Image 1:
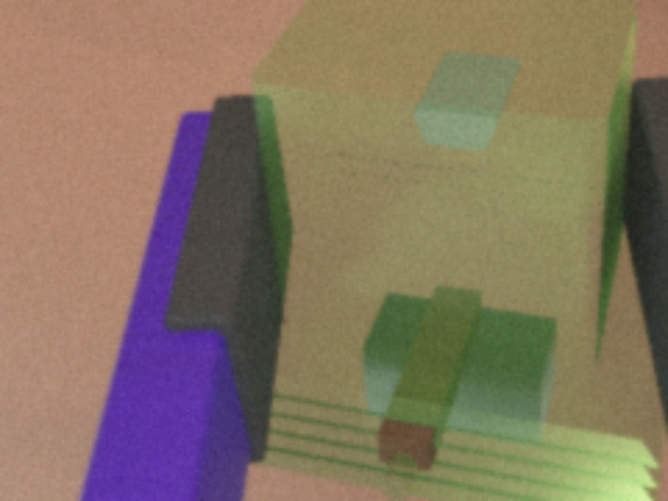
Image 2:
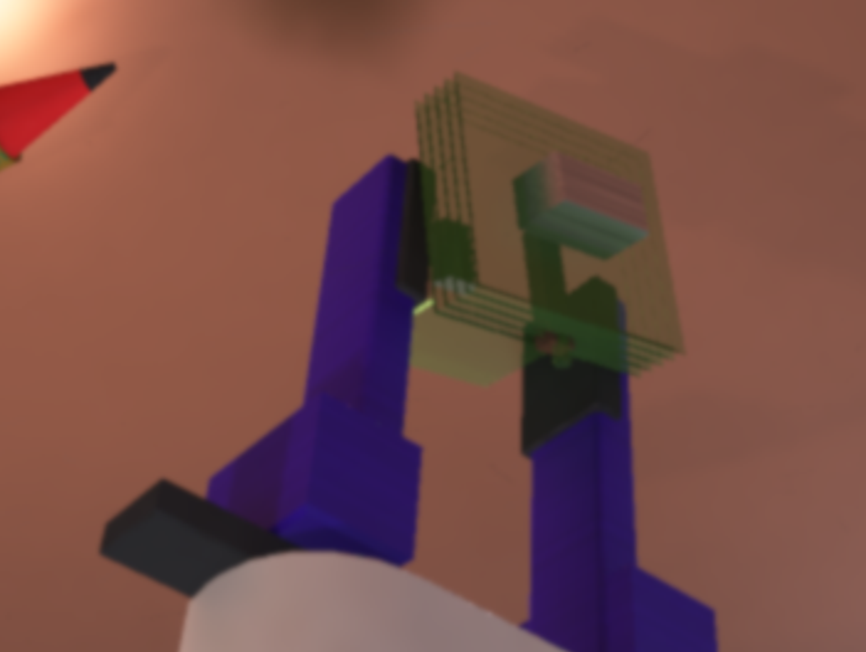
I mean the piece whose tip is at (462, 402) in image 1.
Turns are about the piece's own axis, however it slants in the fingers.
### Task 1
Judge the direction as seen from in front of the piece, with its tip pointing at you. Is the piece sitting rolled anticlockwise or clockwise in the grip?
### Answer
Anticlockwise
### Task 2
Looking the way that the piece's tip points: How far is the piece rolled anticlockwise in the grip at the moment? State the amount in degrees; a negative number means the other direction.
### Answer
-15
